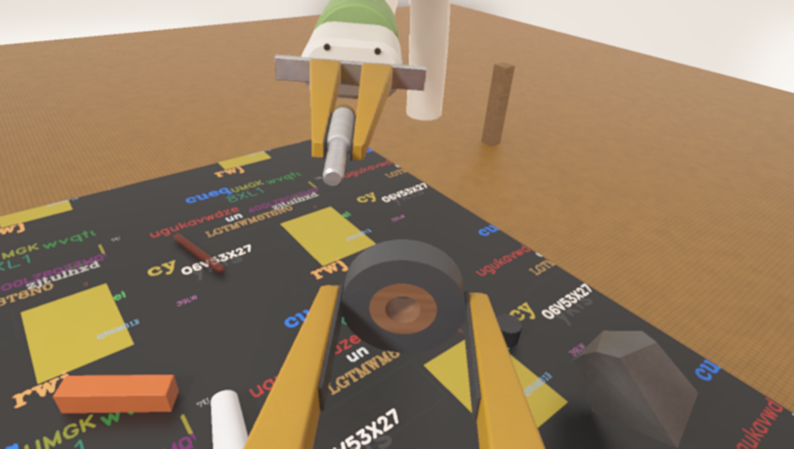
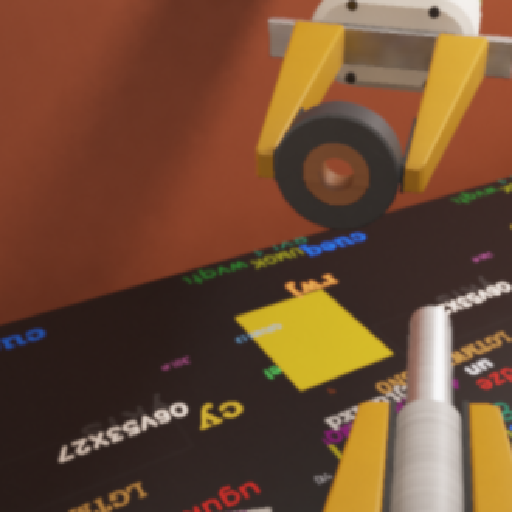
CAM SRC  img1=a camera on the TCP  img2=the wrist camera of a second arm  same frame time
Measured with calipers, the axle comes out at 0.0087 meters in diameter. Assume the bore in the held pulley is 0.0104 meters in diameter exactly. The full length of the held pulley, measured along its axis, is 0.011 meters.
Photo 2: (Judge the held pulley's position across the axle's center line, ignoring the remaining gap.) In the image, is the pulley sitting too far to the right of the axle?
No

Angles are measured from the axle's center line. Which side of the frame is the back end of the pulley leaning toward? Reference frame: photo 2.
Right

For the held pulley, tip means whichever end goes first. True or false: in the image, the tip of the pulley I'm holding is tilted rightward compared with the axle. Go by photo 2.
False

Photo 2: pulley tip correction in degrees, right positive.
3.9
